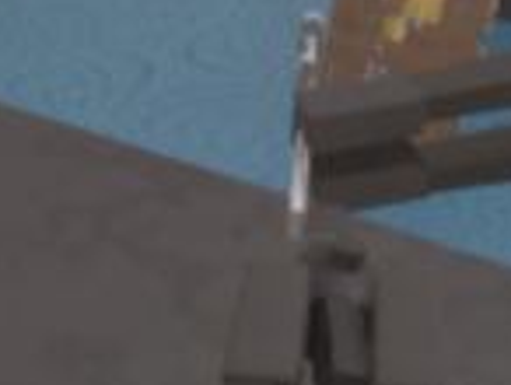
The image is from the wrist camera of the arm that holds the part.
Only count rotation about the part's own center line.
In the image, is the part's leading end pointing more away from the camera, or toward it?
away
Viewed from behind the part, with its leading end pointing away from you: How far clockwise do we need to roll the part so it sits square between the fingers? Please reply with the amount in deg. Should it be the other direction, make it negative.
-9
